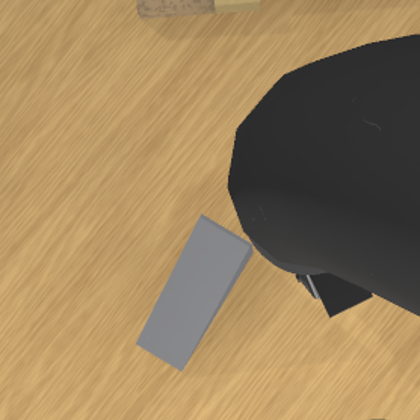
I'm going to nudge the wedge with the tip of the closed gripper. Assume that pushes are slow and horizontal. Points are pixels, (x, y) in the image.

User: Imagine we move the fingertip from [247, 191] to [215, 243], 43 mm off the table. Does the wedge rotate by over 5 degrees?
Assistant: No
